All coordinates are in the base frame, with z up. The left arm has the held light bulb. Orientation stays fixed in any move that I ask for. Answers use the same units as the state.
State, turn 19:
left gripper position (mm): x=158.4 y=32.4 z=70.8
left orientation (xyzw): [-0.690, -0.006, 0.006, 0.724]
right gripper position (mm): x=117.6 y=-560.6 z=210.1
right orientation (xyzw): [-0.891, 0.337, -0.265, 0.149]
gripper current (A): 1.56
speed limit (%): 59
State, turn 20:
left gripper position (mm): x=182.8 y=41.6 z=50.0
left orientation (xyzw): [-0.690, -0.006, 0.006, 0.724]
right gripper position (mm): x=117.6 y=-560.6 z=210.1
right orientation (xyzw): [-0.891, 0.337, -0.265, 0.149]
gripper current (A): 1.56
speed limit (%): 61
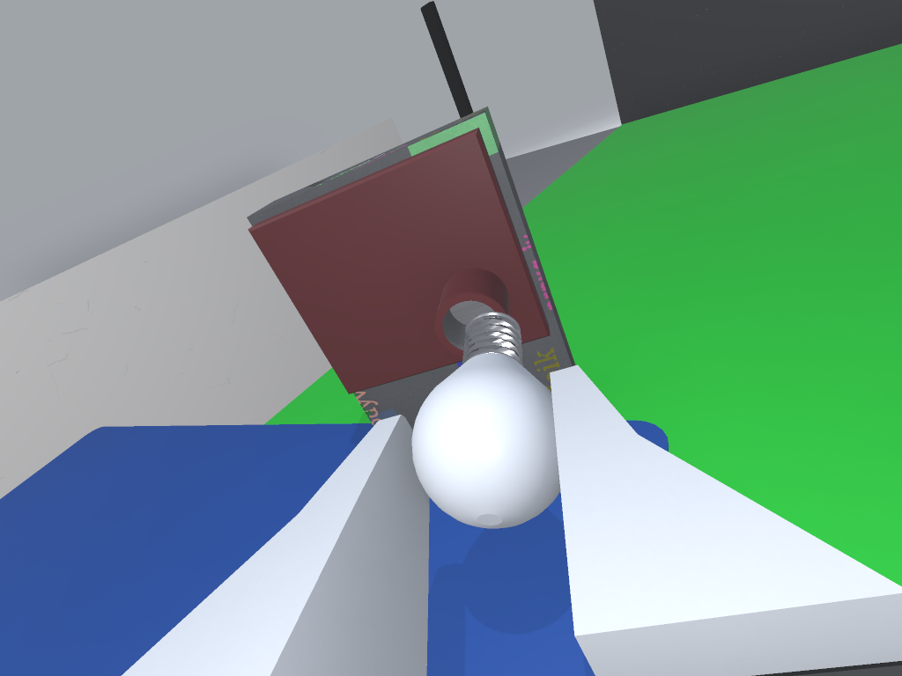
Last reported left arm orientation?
[-0.690, -0.006, 0.006, 0.724]
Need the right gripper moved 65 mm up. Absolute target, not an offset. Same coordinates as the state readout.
x=117.6 y=-560.6 z=275.1
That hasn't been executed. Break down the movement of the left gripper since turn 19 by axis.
x=24.4 y=9.2 z=-20.8
